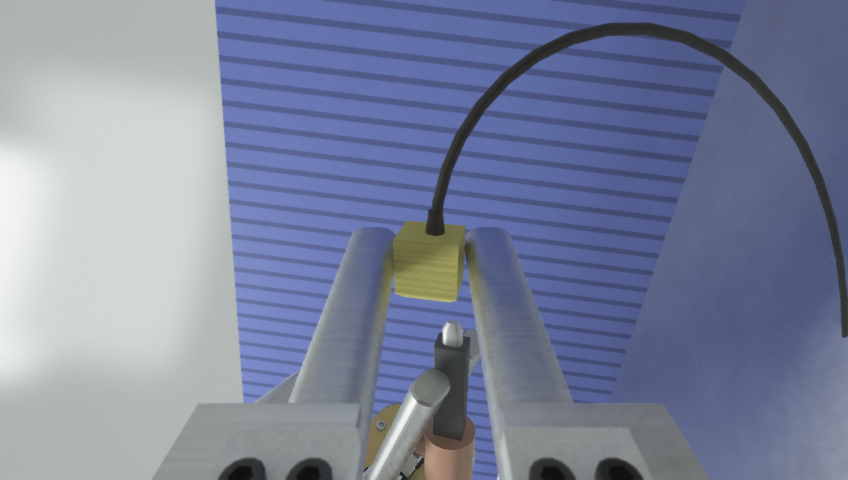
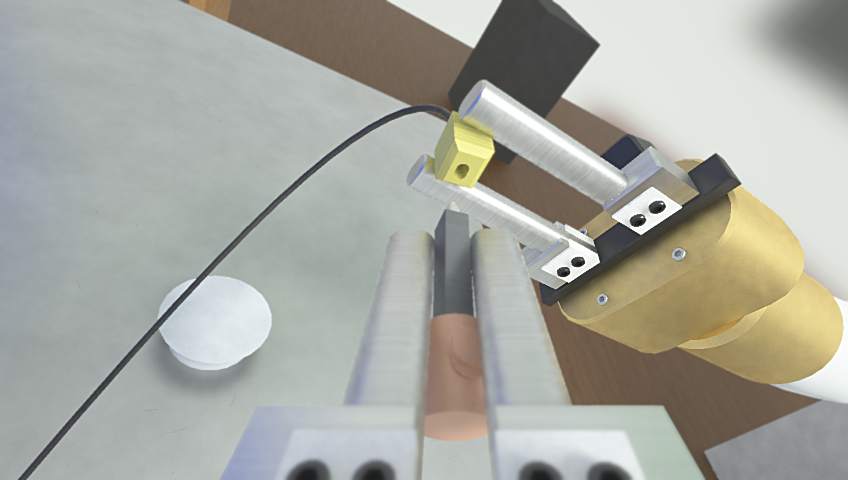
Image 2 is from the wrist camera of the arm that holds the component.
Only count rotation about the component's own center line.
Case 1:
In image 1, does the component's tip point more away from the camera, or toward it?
toward
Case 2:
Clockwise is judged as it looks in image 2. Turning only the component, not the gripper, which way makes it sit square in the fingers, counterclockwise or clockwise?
counterclockwise
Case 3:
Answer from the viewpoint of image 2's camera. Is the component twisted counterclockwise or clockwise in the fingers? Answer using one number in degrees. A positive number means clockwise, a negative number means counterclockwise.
21
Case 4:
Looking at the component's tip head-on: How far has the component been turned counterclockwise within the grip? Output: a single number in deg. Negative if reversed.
21
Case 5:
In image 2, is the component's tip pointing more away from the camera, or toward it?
away
